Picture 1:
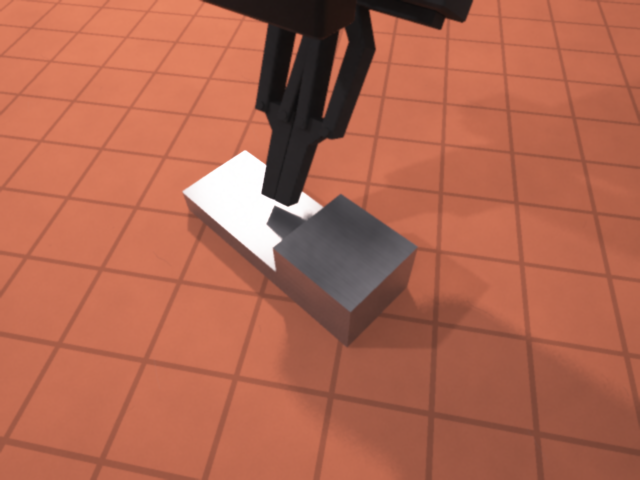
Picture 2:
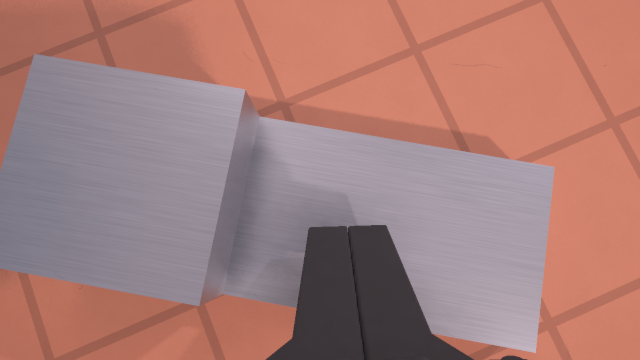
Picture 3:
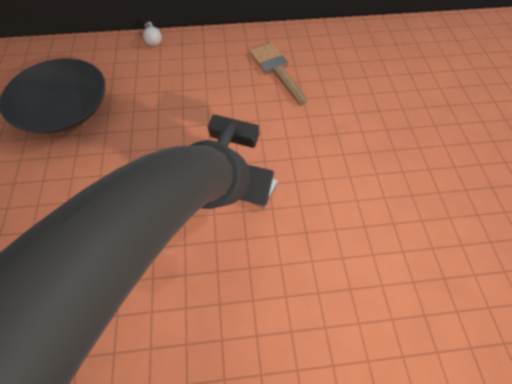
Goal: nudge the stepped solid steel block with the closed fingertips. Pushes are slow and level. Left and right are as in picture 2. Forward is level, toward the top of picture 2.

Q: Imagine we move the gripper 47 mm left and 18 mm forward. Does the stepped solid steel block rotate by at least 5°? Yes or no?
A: No
